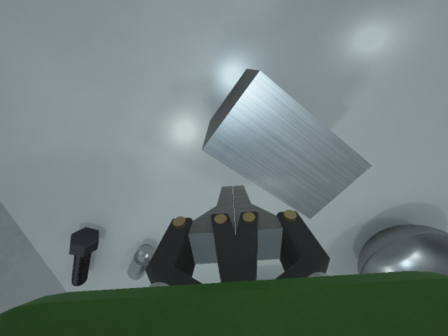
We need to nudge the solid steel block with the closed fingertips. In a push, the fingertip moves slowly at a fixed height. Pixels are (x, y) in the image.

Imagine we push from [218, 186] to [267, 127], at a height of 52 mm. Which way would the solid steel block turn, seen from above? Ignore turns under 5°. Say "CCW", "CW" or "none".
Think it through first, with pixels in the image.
In the image, it goes mostly up.
The center of mass is at [276, 138]. Projected to the push's height, it's at [282, 148].
The push's line passes left of the center of mass.
Pushing up, left of the center of mass, turns it clockwise.
Answer: CW
